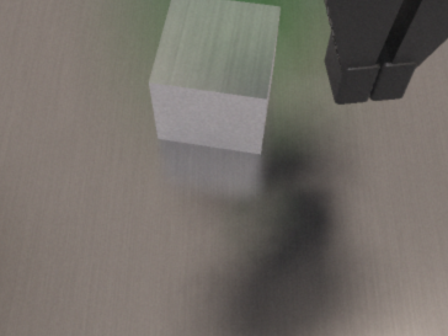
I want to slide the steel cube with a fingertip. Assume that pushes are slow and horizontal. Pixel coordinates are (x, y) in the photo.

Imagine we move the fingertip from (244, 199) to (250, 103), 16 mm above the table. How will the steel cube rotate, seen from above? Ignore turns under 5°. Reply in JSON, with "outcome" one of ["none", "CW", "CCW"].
{"outcome": "CCW"}
